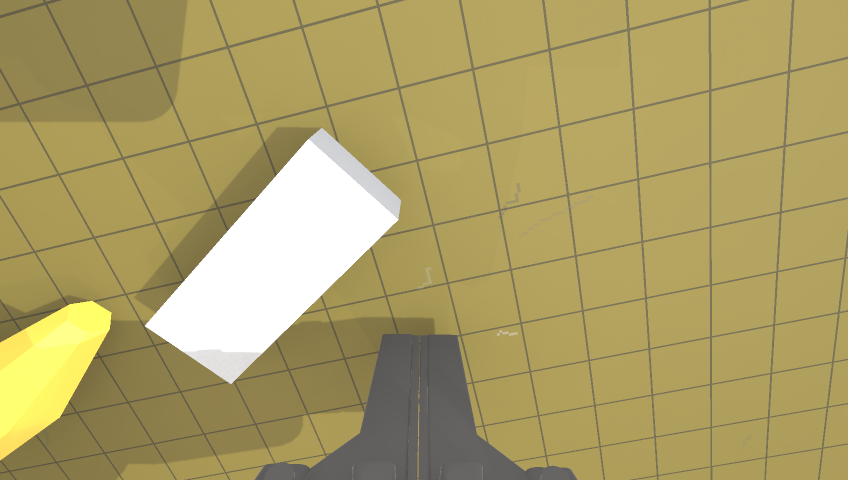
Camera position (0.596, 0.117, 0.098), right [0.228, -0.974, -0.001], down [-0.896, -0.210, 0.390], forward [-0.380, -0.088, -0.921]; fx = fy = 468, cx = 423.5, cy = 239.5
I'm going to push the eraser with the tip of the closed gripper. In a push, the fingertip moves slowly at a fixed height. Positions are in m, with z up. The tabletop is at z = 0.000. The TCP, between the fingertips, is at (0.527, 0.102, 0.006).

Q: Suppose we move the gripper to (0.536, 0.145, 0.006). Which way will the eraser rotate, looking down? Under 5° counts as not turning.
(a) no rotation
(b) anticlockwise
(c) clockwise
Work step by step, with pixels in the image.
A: The push goes from (419, 361) to (241, 296).
In the image, it goes mostly left.
The center of mass is at (274, 262).
The push's line passes below the center of mass.
Pushing left, below the center of mass, turns it clockwise.
Answer: c

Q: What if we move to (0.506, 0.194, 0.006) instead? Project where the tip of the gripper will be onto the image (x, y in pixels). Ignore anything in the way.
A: (25, 359)

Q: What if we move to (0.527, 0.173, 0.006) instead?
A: (113, 302)

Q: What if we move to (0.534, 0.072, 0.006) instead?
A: (546, 364)

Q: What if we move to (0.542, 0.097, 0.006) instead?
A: (456, 316)

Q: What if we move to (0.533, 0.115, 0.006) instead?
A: (371, 332)

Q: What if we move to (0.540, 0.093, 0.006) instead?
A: (469, 325)
